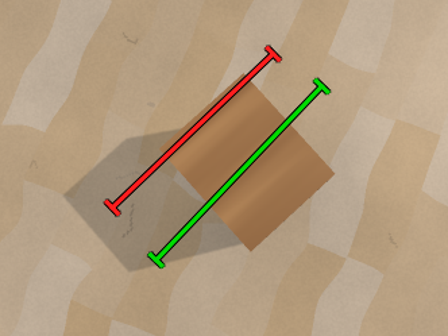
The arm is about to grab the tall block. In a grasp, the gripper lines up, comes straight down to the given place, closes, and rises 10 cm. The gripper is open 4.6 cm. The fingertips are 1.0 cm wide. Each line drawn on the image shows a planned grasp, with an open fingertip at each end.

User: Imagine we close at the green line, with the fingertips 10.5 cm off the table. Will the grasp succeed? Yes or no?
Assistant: No
